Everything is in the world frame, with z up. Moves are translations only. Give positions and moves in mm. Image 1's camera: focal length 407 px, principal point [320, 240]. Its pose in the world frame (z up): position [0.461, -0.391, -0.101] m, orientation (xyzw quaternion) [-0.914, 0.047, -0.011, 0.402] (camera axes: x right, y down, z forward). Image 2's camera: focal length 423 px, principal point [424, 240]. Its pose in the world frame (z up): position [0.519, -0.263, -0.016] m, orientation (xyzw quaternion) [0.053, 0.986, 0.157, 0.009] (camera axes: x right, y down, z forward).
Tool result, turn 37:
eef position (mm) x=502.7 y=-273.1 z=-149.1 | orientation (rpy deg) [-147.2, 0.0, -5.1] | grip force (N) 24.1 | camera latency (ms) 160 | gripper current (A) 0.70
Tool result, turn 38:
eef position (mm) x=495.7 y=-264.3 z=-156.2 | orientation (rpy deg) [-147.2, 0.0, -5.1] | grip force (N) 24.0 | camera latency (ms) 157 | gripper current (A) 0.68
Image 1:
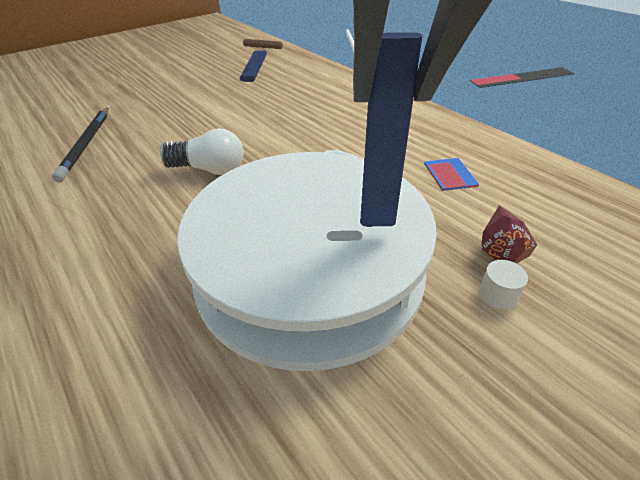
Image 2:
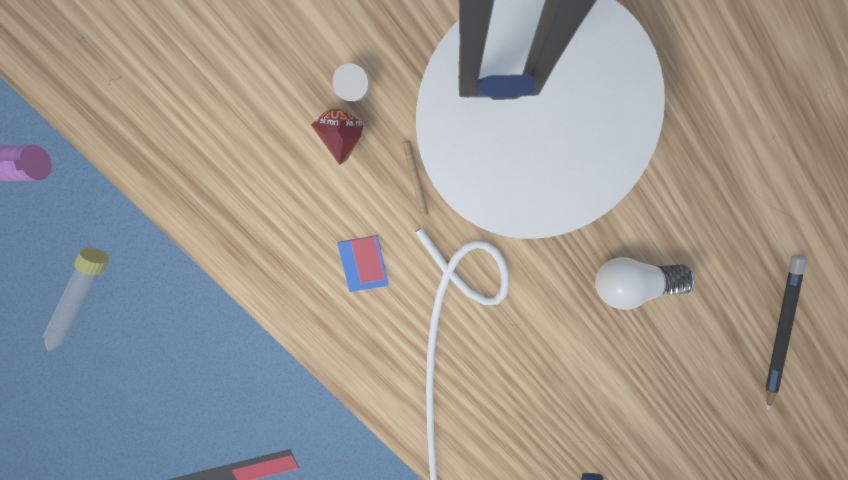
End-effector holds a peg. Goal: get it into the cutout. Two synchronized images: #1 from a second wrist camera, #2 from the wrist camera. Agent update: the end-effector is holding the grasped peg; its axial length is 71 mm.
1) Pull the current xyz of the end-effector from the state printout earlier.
x=495.7 y=-264.3 z=-156.2
